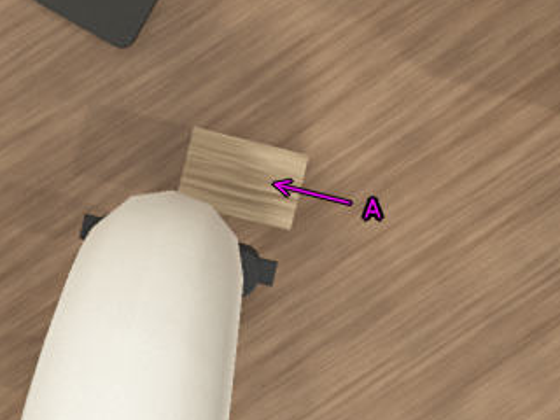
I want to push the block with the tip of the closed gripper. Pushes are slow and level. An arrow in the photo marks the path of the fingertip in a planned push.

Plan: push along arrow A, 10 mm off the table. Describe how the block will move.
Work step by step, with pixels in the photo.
The push goes from (349, 203) to (275, 184).
In the photo, it goes mostly left.
The center of mass is at (242, 177).
The push's line passes through the center of mass.
Pushing left, through the center of mass, slides it with almost no turn.
Answer: It slides along with almost no turn.
